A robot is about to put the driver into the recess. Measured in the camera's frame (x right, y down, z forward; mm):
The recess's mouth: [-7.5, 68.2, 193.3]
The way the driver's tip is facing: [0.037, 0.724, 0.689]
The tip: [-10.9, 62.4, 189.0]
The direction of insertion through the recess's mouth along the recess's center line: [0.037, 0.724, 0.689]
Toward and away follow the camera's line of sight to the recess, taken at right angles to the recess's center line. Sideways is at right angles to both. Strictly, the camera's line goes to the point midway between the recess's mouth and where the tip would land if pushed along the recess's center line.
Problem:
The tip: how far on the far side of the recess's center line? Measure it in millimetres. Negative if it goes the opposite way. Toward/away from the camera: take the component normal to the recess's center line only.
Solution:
1

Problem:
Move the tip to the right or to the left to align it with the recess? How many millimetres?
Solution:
Right, 3 mm

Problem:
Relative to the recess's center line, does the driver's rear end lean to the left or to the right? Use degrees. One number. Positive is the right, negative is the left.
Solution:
0
